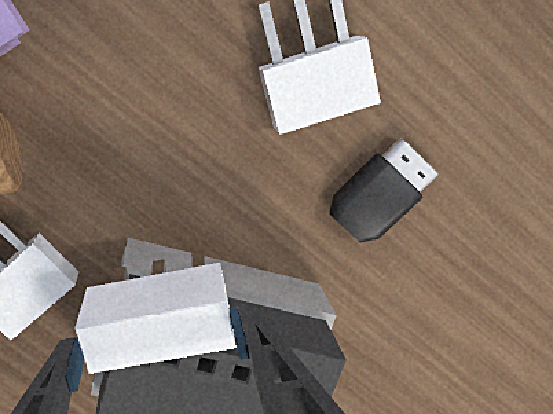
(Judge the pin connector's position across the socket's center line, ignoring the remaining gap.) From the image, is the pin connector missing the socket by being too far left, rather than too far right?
Yes

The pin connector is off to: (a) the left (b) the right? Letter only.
a

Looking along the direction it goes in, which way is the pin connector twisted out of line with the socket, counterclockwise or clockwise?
It's twisted 26.6° counterclockwise out of line.

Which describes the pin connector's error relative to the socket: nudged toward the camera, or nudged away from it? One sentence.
It's nudged toward the camera.

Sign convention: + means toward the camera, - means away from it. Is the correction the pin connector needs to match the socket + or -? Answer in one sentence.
The correction is -.
